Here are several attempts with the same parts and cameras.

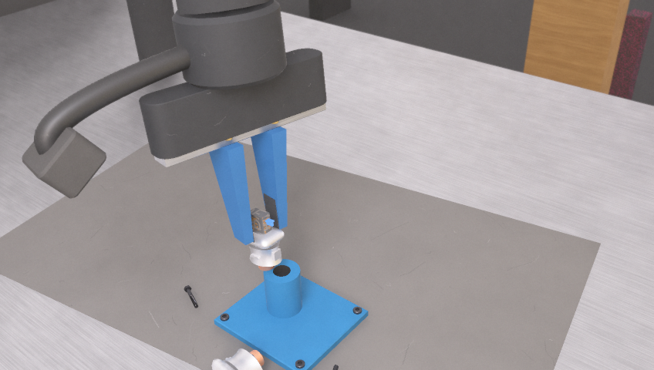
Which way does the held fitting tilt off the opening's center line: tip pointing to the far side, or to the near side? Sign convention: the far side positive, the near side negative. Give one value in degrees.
-6

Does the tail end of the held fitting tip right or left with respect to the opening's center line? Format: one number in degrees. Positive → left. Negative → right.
+3

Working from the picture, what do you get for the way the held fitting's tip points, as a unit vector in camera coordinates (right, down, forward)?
[0.09, 0.88, 0.46]

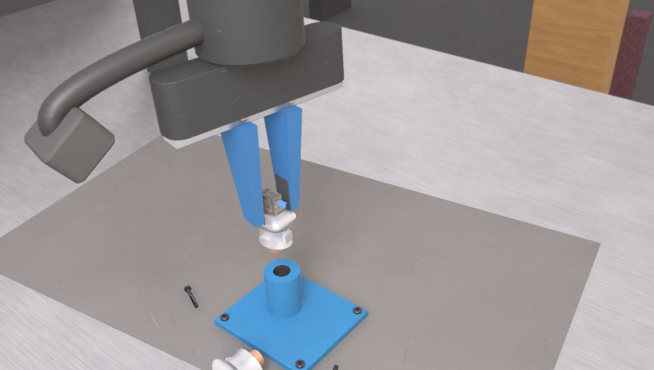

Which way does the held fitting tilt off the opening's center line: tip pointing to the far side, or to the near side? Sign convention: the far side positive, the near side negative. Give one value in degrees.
-2

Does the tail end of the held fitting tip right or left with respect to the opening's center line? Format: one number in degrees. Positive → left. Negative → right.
+2

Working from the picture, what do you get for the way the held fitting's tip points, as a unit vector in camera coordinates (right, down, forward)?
[0.06, 0.85, 0.52]

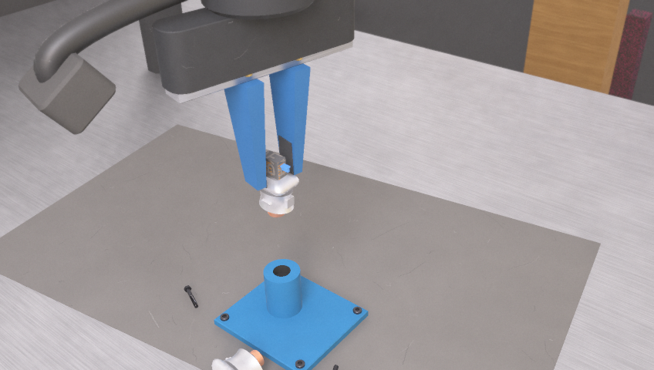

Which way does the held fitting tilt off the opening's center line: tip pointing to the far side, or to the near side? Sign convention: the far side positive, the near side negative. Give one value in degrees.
+2

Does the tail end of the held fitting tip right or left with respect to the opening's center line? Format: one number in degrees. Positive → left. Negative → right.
-1

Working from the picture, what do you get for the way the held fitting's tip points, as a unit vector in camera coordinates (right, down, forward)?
[0.01, 0.82, 0.57]
